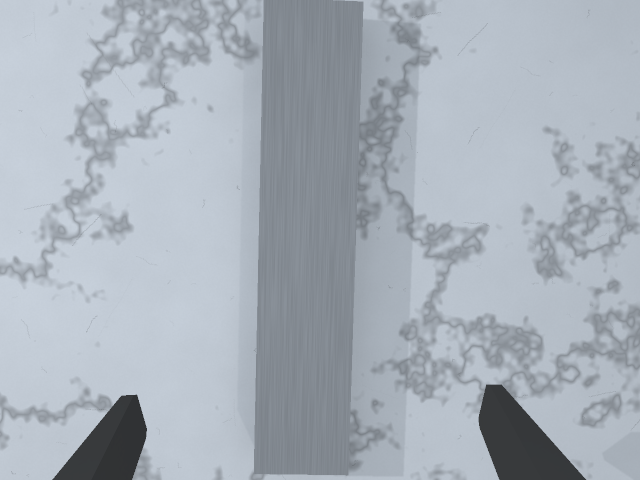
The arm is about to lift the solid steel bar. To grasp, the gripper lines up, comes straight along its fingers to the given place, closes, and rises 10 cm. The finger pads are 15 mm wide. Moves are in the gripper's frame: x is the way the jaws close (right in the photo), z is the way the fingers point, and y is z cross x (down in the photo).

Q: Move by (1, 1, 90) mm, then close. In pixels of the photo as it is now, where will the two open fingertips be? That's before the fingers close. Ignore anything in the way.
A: (212, 245) and (410, 241)

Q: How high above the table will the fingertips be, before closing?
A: 12 mm

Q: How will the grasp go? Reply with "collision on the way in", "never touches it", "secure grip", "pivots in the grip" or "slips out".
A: secure grip

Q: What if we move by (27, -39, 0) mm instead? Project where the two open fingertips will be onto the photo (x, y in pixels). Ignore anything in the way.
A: (235, 281) and (635, 272)
